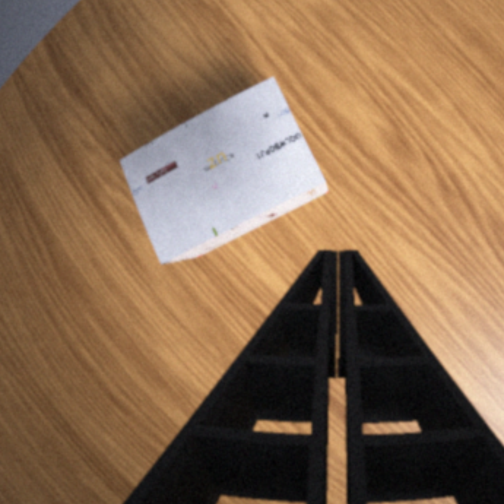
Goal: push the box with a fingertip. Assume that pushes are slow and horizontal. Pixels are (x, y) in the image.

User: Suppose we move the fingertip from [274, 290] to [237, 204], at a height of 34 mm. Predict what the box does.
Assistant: It slides along with almost no turn.
